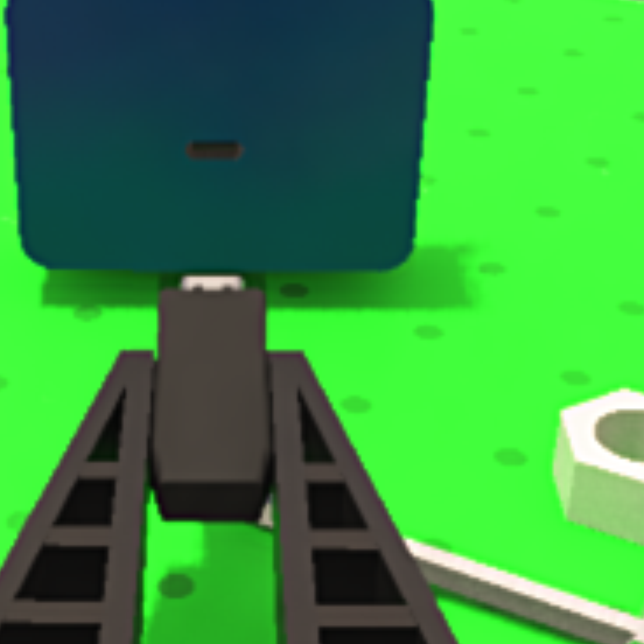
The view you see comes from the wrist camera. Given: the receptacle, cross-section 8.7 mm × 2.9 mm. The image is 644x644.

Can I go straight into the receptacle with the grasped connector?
Yes. It's lined up and straight, so push it straight in.
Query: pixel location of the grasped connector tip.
(212,283)
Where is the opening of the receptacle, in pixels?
(214,150)
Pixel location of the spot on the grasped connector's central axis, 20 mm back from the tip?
(211,365)
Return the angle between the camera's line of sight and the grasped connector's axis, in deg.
30
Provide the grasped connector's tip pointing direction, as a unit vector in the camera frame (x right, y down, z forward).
[0.03, -0.56, 0.83]
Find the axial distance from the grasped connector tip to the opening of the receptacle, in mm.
40.6
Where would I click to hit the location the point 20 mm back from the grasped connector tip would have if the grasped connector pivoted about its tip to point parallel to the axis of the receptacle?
(211,365)
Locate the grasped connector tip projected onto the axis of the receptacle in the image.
(212,282)
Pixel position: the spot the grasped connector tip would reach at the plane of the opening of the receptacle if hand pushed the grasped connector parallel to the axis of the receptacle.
(213,150)
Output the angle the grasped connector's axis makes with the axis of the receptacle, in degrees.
0
